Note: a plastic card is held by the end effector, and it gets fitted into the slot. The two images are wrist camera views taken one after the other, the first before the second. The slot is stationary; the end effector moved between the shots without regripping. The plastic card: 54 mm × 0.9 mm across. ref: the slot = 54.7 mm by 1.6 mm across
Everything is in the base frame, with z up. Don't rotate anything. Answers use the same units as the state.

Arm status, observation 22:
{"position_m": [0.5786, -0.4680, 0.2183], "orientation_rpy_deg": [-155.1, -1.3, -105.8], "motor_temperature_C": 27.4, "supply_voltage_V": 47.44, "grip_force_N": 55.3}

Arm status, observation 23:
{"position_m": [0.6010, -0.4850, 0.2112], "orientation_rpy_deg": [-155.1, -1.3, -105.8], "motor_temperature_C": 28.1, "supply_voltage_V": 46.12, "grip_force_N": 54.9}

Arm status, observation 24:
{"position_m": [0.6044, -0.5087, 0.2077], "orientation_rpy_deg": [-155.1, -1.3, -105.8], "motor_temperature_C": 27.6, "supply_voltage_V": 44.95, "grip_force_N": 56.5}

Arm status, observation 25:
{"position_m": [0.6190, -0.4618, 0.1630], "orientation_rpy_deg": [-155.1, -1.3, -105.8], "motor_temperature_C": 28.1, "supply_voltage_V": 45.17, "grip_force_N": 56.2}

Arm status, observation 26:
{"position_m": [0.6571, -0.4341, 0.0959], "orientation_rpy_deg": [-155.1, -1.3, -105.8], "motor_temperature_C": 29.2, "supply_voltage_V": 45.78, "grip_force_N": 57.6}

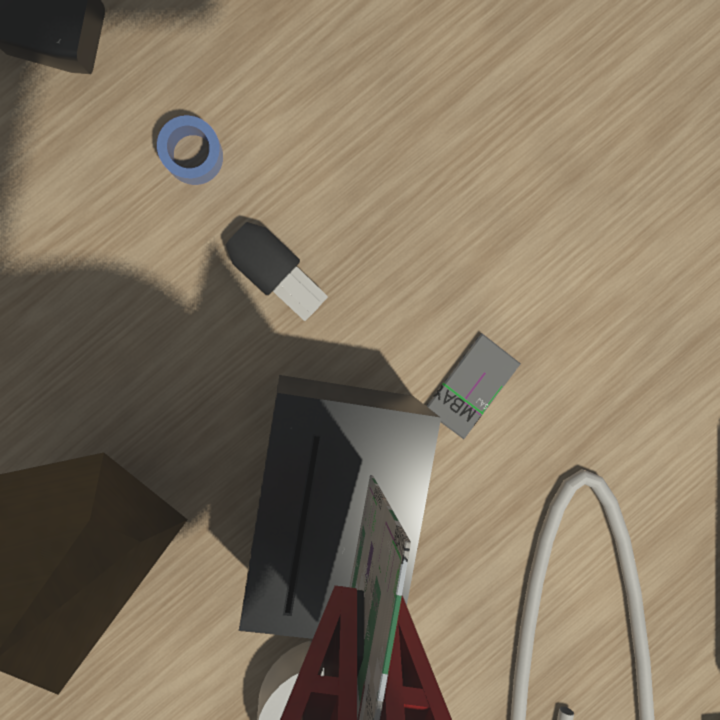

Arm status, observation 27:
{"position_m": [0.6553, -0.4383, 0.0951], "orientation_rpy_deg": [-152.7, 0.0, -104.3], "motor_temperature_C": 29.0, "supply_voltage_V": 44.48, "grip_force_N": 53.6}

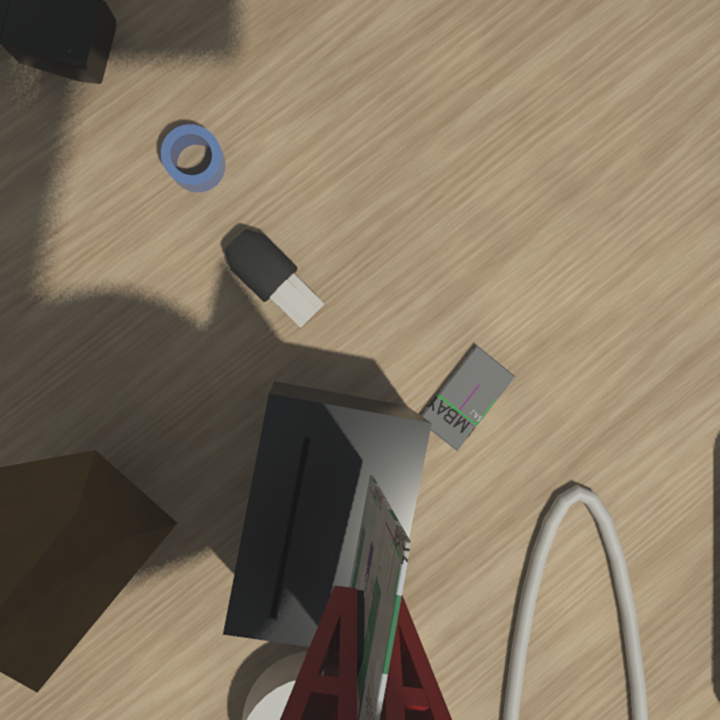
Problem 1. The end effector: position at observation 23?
[0.6010, -0.4850, 0.2112]
